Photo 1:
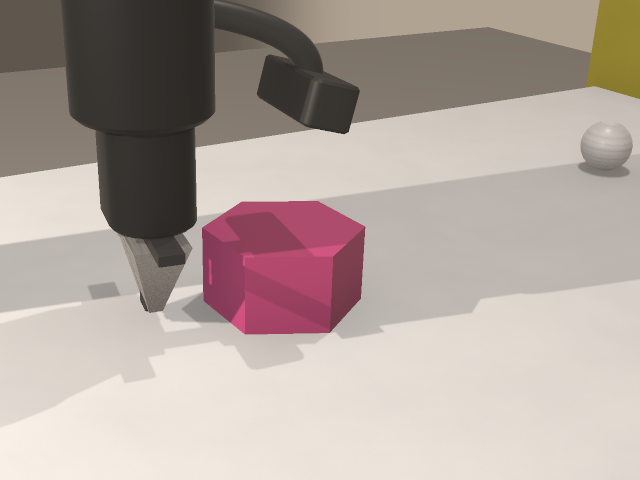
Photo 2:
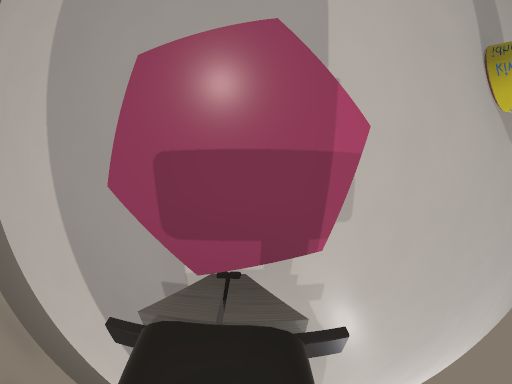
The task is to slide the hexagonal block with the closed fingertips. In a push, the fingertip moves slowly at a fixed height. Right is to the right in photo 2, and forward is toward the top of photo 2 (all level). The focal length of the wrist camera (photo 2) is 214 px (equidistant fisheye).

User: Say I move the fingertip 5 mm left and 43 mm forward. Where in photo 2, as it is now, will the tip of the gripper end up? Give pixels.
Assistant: (214, 206)

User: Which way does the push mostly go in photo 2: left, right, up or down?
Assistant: up

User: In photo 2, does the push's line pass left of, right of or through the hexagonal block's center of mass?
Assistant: Left of it

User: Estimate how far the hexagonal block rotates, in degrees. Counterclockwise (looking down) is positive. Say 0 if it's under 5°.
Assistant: -13
